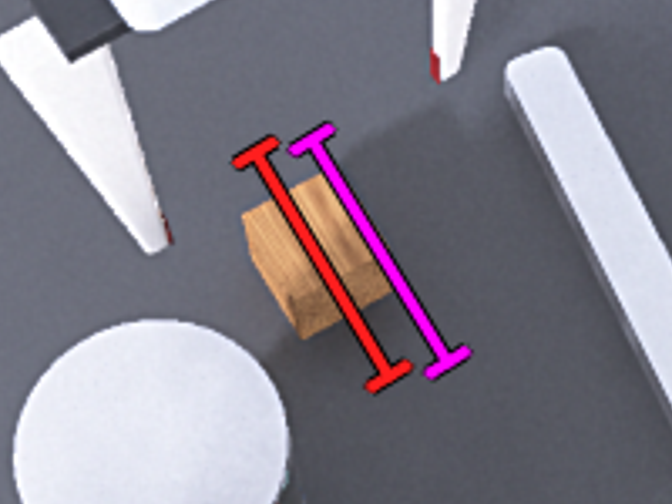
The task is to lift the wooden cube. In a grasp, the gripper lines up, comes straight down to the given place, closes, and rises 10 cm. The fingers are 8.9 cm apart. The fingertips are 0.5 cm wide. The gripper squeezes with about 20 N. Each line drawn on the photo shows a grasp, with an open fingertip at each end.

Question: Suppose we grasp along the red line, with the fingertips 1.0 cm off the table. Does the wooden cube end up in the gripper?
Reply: Yes
